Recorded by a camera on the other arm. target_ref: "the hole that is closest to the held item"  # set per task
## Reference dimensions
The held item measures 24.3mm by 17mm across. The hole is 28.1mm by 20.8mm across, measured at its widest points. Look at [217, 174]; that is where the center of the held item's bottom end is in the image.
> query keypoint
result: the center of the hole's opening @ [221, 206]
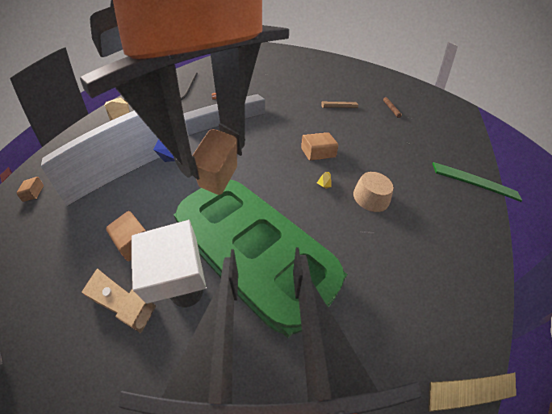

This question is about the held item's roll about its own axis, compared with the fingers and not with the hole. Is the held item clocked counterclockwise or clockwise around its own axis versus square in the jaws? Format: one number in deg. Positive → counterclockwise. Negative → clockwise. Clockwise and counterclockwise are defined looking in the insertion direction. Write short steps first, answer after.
Across its lower end, its midline runs from [206, 169] to [229, 179]
Square in the fingers, that would run from [210, 165] to [225, 183]
So it's rolled about 26° counterclockwise
So: 26

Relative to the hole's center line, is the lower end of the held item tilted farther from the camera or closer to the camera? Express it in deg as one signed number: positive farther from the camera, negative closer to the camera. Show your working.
If it were straight, the held item would be seen about 51° from end-on
It's seen about 28° from end-on
Its rear end leans 51 - 28 = 23° closer to the camera, so its lower end points farther from the camera
So: 23

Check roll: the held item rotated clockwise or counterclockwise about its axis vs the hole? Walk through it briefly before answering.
Across its lower end, its midline runs from [206, 169] to [229, 179]
Matched to the hole, that would run from [209, 166] to [226, 183]
So it's rolled about 24° counterclockwise
So: Counterclockwise
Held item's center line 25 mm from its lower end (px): [214, 152]
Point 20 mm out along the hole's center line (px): [216, 184]
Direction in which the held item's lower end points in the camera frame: [-0.10, 0.26, 0.96]
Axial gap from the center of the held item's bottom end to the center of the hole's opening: 28.2 mm
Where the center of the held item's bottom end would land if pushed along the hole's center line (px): [223, 205]
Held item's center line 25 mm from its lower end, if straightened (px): [211, 140]
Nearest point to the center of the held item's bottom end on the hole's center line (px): [215, 174]
